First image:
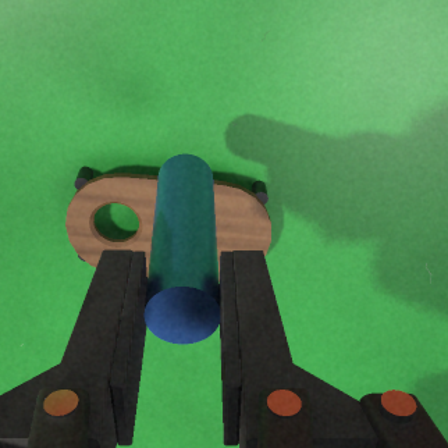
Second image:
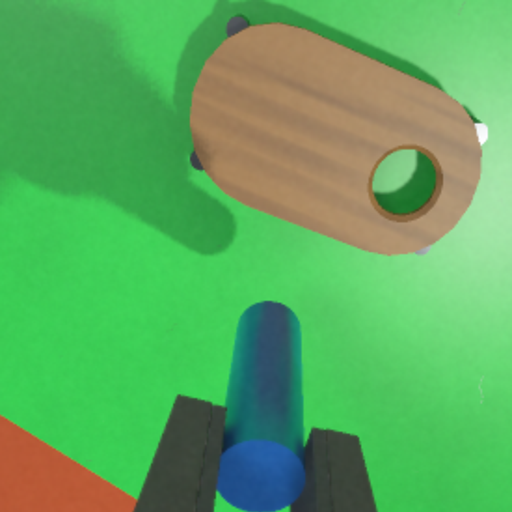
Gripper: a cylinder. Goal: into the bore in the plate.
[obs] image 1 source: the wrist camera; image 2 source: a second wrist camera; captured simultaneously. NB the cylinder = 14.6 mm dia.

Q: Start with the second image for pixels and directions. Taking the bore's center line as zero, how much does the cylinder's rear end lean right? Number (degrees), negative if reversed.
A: -0.1

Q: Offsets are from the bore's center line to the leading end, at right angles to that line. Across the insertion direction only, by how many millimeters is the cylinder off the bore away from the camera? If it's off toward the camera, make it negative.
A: +16 mm

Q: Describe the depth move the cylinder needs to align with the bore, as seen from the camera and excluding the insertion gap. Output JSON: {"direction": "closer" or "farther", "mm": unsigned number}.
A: {"direction": "closer", "mm": 16}

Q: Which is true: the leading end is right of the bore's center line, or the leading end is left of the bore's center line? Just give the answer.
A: Left
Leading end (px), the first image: (185, 179)
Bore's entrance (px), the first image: (115, 225)
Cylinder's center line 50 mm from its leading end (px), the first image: (183, 300)
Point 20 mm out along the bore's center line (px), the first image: (108, 258)
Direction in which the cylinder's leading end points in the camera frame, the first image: [-0.01, -0.60, 0.80]
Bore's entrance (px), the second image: (405, 184)
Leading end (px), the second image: (268, 331)
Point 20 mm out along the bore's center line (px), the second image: (418, 209)
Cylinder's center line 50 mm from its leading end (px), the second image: (260, 460)
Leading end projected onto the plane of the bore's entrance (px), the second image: (271, 280)
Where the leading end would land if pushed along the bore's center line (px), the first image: (187, 135)
